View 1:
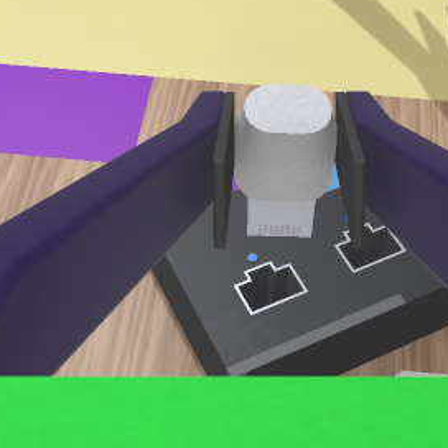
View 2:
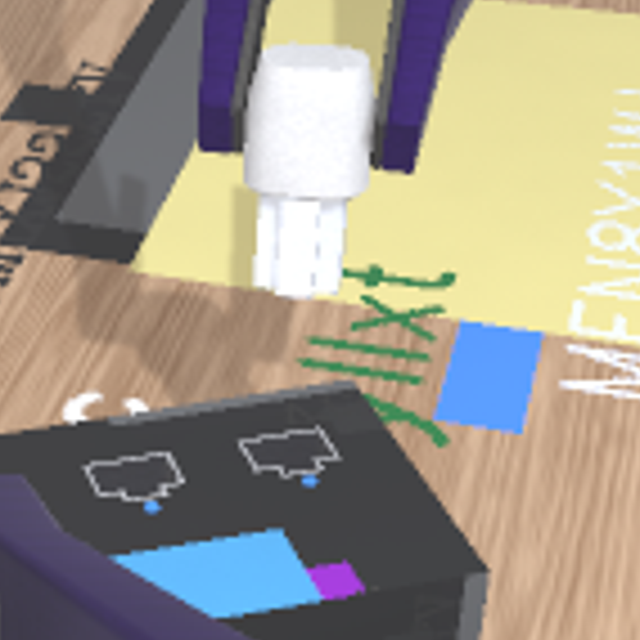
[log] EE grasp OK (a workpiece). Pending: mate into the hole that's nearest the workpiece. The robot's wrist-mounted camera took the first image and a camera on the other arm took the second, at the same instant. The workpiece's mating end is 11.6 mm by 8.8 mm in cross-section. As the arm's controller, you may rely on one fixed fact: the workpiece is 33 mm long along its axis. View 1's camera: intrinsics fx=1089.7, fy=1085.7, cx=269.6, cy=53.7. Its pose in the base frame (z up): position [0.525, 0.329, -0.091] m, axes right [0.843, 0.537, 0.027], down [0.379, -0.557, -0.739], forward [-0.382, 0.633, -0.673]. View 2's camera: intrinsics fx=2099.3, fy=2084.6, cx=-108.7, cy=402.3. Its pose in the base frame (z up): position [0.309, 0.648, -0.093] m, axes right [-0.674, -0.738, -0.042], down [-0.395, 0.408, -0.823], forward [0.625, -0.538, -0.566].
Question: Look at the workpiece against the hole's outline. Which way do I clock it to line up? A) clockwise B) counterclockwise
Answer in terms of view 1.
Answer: B

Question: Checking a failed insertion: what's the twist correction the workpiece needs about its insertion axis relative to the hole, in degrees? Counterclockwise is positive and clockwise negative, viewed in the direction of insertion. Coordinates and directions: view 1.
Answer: 27°

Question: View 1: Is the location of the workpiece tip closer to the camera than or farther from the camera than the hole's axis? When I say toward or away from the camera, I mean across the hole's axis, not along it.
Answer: Closer

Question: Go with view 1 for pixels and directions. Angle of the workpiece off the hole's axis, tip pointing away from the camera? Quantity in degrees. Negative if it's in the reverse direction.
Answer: 6

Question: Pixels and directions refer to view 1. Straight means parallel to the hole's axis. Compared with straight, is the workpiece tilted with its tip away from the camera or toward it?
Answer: It's tilted with its tip away from the camera.
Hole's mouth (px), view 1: (270, 288)
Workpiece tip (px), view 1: (279, 221)
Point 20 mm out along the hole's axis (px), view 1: (273, 226)
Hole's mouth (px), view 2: (288, 449)
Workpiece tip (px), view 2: (298, 282)
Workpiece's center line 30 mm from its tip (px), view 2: (312, 80)
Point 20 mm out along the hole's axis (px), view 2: (297, 335)
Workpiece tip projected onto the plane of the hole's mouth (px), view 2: (286, 433)
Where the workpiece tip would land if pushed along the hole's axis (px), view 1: (274, 305)
